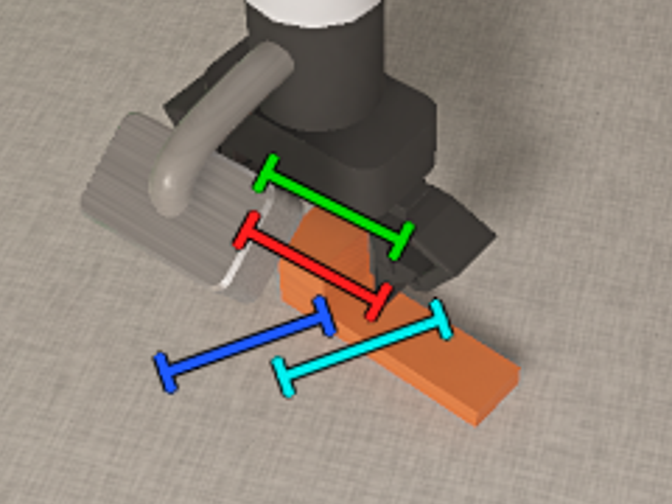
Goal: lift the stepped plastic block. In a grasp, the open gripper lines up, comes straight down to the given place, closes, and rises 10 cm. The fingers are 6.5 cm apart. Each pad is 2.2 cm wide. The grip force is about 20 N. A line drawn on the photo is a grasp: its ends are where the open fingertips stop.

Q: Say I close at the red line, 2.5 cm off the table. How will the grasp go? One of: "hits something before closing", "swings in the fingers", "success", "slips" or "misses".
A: success
